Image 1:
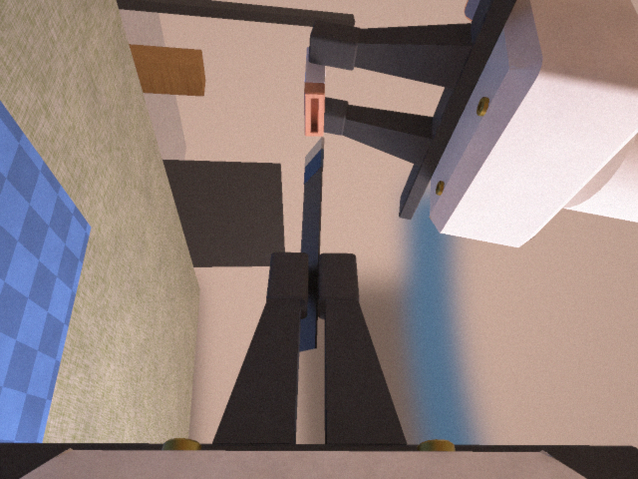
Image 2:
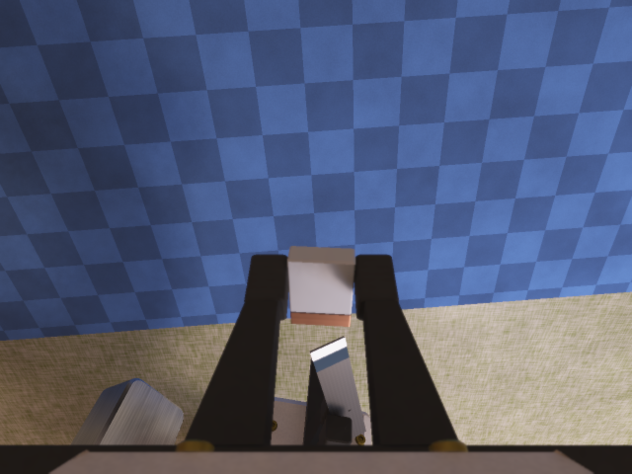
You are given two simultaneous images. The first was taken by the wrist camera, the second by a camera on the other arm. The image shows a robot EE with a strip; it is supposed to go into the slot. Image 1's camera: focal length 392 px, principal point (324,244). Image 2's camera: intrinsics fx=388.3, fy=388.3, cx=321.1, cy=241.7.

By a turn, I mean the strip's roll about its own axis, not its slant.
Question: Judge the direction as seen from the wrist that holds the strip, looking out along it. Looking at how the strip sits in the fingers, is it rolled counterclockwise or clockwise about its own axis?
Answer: Clockwise

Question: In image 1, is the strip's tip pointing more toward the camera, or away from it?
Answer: Away

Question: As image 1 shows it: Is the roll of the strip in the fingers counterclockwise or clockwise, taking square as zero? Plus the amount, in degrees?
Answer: Clockwise, 25.3°
